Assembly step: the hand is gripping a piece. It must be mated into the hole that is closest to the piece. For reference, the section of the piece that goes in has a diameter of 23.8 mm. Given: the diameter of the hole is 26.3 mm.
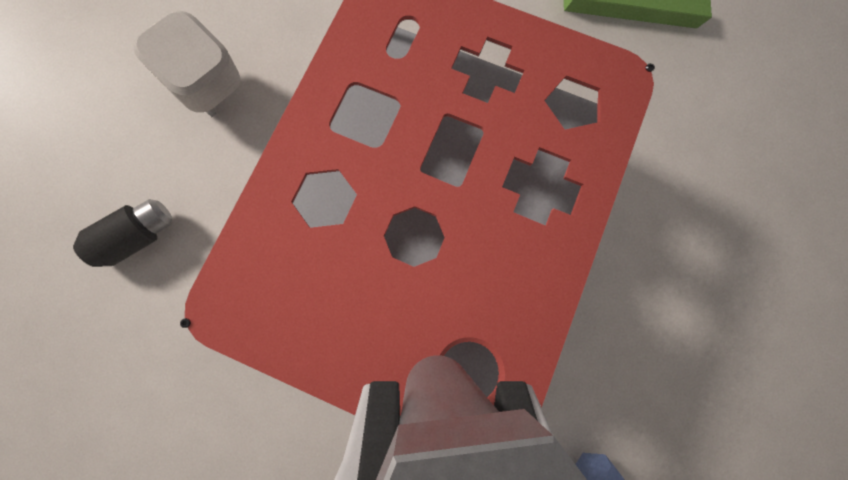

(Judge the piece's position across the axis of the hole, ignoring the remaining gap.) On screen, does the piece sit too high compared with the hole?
No
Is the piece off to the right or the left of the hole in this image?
The left
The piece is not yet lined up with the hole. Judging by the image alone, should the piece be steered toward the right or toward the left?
Toward the right
